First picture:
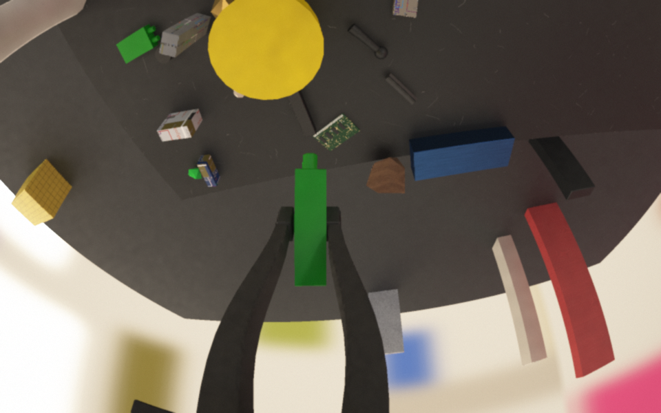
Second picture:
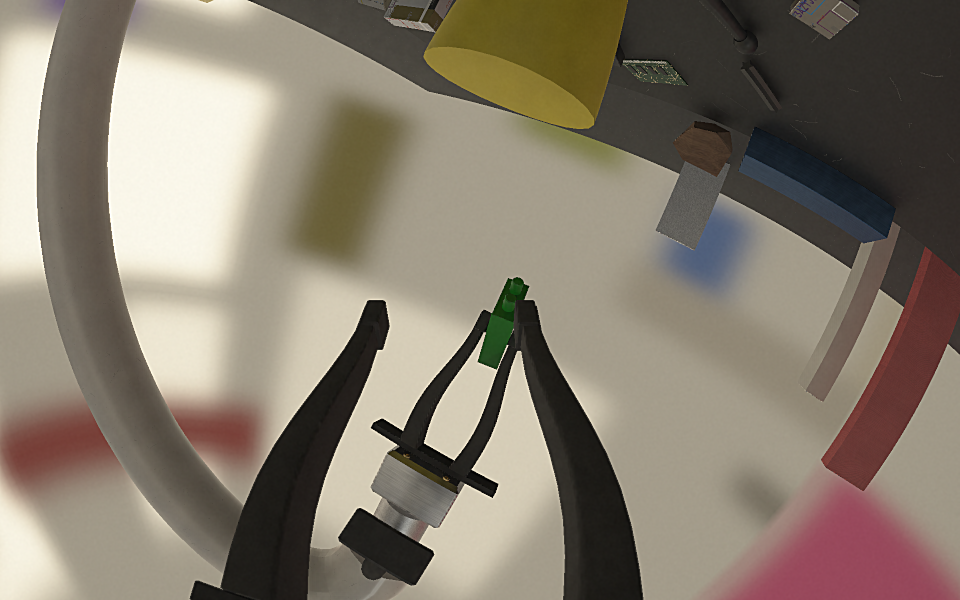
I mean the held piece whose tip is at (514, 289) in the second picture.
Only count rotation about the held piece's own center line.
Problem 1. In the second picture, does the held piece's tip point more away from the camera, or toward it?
toward

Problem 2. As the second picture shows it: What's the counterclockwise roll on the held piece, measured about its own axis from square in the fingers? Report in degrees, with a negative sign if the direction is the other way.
7

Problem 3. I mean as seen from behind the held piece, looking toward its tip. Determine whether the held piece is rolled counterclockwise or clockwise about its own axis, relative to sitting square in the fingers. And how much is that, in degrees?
clockwise, 7°
